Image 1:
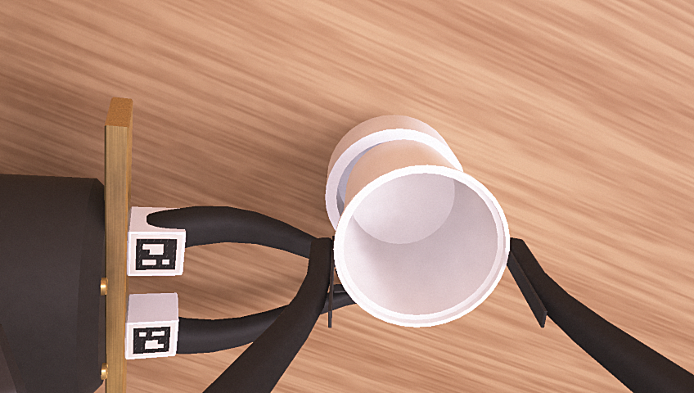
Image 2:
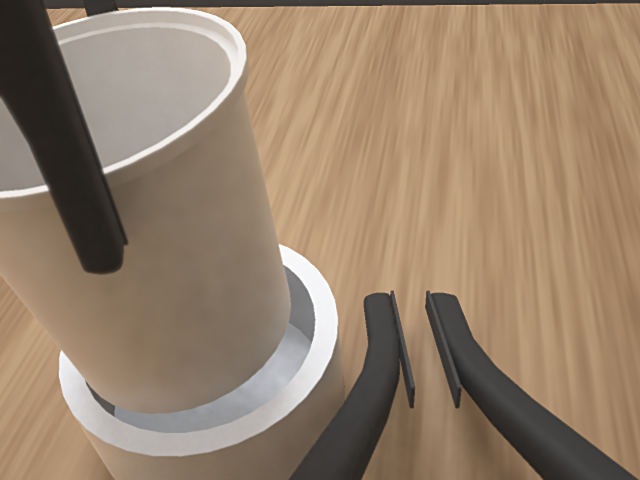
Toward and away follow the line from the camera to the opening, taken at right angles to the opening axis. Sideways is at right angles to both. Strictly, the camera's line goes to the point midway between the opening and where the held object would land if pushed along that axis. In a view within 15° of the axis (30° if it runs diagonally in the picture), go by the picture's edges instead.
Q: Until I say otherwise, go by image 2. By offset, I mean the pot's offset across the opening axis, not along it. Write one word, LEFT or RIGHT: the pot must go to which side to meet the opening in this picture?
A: RIGHT
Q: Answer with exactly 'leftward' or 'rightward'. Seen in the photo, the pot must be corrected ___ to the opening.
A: rightward
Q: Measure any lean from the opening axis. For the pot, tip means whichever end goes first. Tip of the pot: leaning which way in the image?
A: Right
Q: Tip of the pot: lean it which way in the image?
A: Left
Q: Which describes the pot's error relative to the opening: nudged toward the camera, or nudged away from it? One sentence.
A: It's nudged away from the camera.
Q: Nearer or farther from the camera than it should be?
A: farther
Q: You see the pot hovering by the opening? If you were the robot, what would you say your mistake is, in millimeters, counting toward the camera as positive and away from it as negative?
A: -2.0 mm
